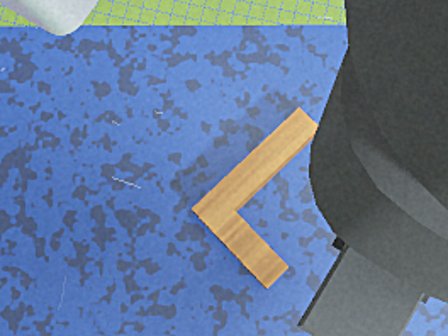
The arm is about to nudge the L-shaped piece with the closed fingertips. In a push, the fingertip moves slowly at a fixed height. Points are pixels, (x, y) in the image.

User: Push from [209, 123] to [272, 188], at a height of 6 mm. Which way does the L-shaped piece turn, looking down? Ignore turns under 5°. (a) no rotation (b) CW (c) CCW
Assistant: b
